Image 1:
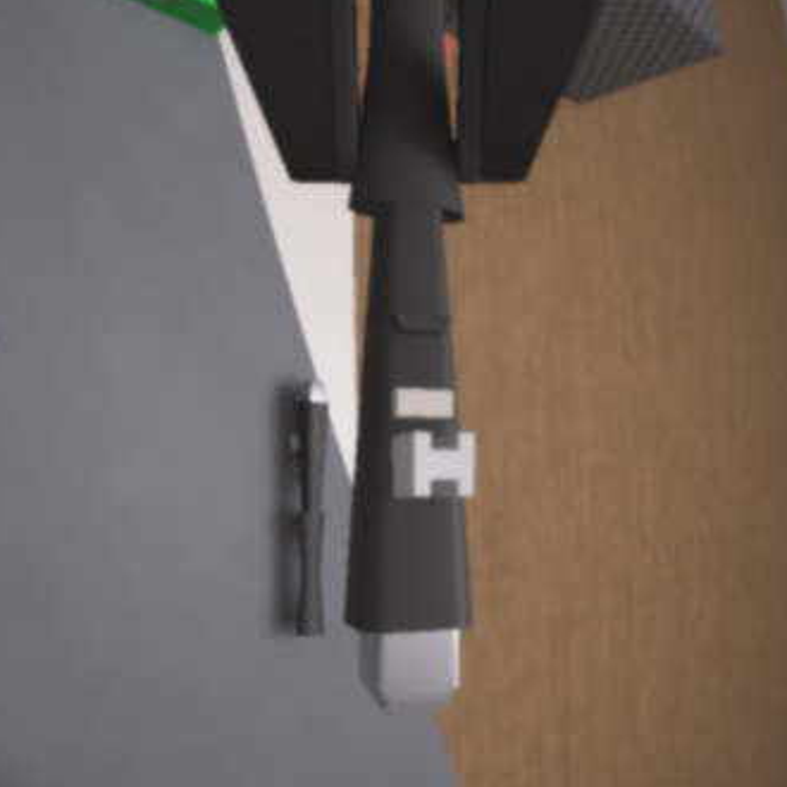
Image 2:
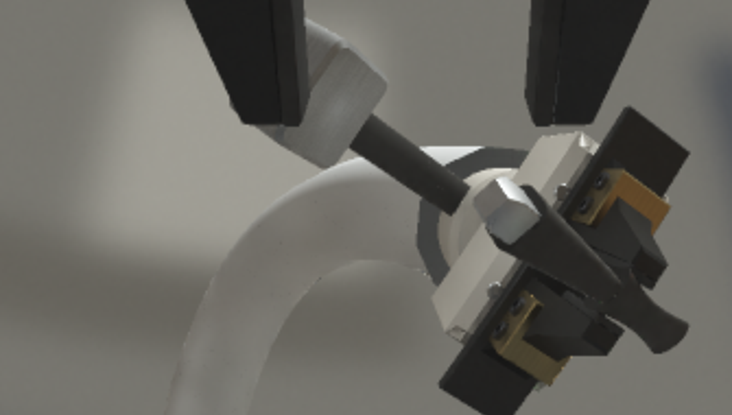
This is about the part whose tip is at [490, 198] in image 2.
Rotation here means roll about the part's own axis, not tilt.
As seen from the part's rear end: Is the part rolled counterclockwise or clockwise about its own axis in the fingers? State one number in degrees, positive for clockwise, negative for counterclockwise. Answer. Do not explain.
-19
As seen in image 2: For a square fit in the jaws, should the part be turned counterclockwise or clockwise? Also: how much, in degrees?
19° counterclockwise
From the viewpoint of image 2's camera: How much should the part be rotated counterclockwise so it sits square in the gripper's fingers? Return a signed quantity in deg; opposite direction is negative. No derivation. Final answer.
19
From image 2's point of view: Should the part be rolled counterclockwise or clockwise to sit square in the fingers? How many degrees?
19° counterclockwise
